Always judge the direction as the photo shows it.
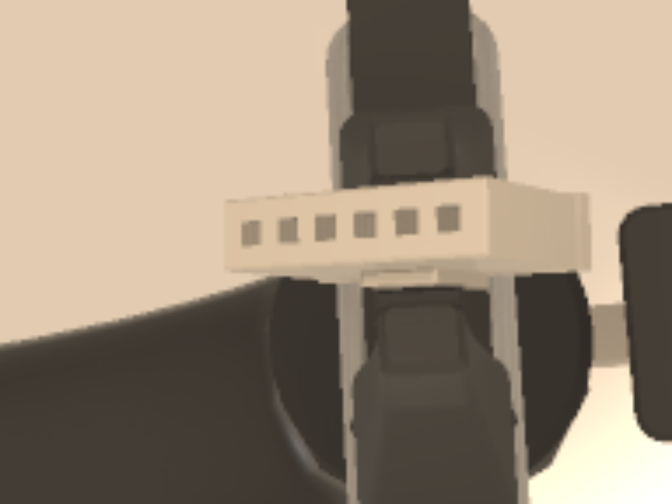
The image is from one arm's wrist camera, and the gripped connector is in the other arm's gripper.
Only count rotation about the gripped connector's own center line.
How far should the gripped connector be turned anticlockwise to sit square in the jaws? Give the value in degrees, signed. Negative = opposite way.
3
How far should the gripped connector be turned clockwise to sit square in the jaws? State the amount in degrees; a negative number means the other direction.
-3
